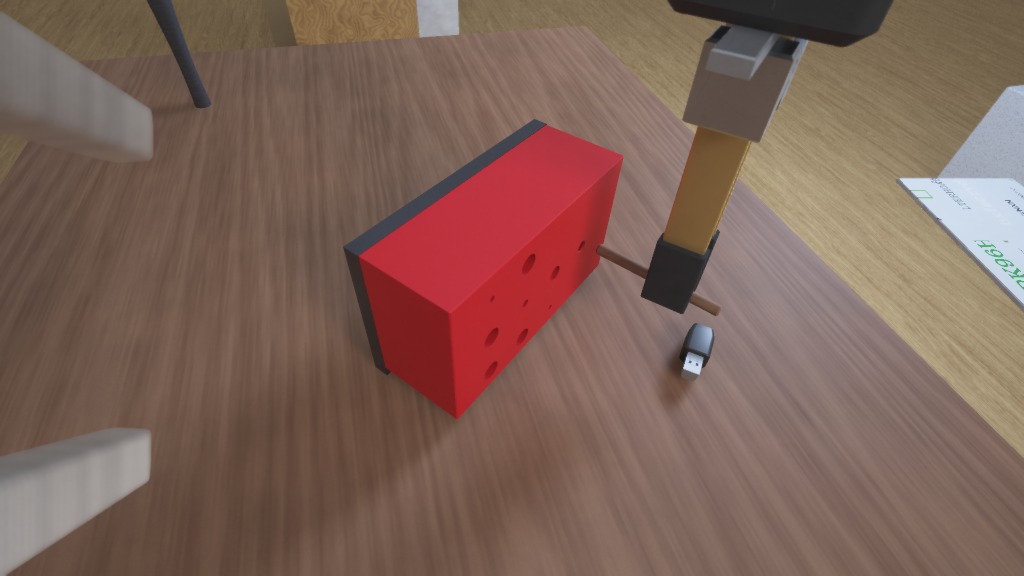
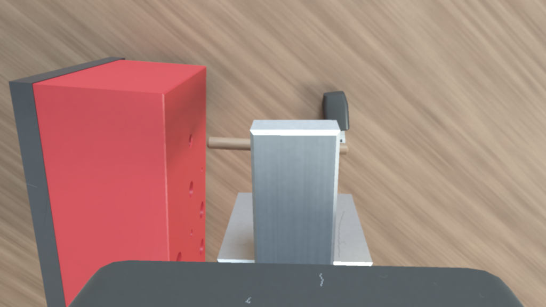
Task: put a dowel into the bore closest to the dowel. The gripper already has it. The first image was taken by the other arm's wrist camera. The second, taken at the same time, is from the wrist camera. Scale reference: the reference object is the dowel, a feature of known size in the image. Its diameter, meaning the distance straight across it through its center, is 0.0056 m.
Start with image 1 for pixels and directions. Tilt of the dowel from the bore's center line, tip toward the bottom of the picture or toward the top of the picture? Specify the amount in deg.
Up, 1.3 deg
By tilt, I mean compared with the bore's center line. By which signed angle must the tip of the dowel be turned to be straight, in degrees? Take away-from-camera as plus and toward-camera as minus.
+2.4°
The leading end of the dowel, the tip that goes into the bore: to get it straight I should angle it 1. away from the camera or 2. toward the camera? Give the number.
1
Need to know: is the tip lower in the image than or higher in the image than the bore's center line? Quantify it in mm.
Higher, 3 mm
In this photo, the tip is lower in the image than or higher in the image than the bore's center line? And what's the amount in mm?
Higher, 3 mm
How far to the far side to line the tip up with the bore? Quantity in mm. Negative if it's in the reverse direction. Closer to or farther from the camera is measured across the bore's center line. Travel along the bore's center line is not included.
2
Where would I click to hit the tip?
[597, 248]
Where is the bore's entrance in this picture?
[581, 246]
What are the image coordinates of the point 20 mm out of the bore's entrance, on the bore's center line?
[615, 263]
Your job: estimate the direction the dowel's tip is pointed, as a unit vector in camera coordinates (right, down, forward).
[-0.81, -0.48, 0.34]
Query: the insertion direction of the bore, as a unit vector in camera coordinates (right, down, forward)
[-0.80, -0.46, 0.38]
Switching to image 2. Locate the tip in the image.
[207, 142]
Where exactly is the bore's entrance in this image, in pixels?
[190, 141]
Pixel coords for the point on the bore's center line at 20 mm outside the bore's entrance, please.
[232, 144]
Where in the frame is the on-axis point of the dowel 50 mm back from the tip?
[314, 147]
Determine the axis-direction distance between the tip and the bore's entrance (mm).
9 mm
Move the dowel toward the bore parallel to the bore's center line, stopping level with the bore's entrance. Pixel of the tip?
[189, 141]
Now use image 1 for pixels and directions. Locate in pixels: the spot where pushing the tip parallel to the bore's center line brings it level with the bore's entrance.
[583, 241]
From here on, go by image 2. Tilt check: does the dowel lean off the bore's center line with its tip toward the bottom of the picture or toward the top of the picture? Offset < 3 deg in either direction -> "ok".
ok
